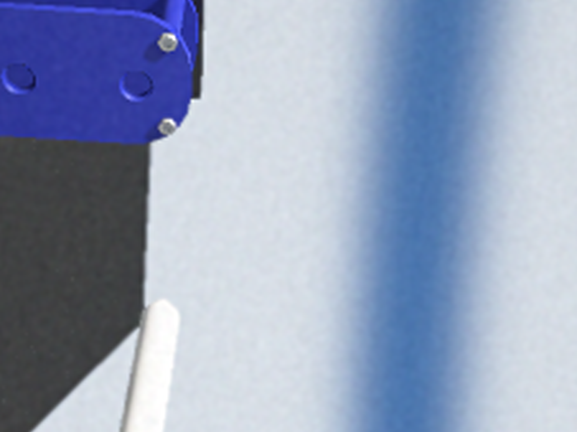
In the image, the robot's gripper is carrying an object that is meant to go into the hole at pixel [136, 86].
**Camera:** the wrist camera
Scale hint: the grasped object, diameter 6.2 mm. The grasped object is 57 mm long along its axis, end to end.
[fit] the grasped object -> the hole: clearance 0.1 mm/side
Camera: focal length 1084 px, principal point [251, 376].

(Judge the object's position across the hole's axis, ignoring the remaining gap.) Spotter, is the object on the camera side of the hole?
Yes
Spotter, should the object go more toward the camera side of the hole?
No
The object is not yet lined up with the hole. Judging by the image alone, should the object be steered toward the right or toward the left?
Toward the left
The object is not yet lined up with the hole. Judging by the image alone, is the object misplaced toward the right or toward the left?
Toward the right
